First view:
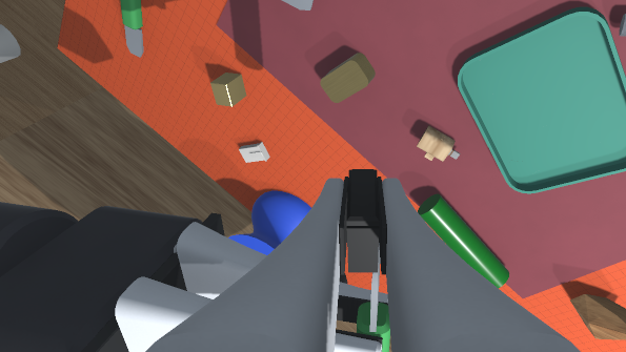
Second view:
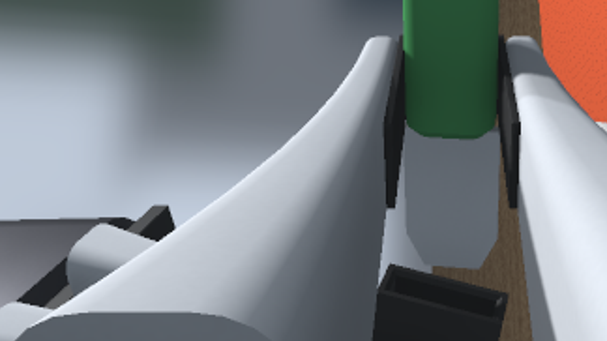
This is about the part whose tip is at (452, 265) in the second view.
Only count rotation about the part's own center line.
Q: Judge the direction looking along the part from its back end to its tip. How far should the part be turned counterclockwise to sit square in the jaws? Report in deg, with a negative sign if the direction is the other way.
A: 7
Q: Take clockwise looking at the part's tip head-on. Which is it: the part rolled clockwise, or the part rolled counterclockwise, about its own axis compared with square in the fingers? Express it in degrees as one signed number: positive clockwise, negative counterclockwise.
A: -7
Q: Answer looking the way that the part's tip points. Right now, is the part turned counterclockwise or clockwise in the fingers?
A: clockwise
